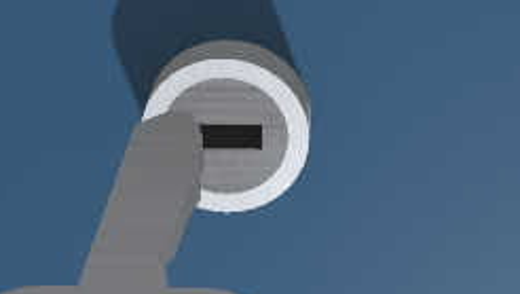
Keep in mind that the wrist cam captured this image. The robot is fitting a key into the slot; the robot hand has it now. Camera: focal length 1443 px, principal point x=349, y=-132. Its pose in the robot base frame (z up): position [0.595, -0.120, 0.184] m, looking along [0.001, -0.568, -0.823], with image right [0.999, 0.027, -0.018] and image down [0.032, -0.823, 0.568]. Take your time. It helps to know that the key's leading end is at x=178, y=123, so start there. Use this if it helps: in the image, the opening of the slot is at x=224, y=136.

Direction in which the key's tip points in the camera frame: [0.02, -0.28, 0.96]
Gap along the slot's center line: 7.3 mm
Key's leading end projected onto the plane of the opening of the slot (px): x=187, y=93

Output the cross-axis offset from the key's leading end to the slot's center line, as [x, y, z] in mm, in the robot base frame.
[4.1, -4.7, 1.6]

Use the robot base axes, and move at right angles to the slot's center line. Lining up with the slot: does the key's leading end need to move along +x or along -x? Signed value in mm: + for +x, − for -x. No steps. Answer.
4.1

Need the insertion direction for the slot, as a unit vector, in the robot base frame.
[0.01, -0.32, -0.95]

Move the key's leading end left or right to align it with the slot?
Right

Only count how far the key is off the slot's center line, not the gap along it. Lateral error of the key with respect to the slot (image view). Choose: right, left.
Left

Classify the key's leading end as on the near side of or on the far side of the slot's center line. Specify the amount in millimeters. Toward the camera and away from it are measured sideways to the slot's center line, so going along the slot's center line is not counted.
3.9 mm to the near side

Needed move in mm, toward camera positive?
-3.9 mm
